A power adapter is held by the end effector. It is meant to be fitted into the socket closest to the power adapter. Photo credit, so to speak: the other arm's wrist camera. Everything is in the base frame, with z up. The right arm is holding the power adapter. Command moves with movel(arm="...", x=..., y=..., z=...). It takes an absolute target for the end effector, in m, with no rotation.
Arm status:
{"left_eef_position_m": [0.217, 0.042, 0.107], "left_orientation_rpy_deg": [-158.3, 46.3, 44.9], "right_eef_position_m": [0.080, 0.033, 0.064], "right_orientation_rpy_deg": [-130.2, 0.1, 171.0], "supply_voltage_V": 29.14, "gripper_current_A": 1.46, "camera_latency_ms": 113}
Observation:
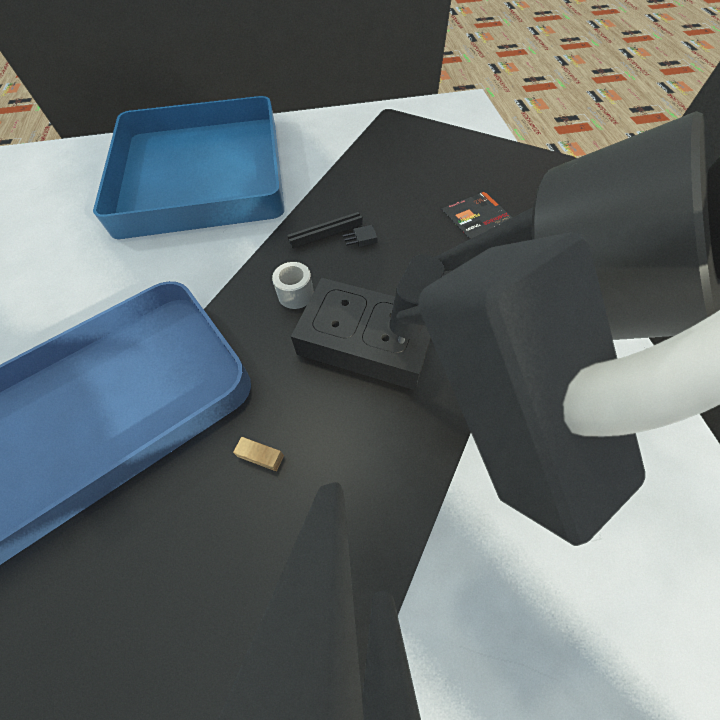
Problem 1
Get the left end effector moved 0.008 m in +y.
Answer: movel(arm="left", x=0.217, y=0.050, z=0.107)
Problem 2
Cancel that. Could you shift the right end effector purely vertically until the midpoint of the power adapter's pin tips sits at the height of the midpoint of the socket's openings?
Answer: movel(arm="right", x=0.080, y=0.033, z=0.064)
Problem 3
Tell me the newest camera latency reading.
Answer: 113 ms
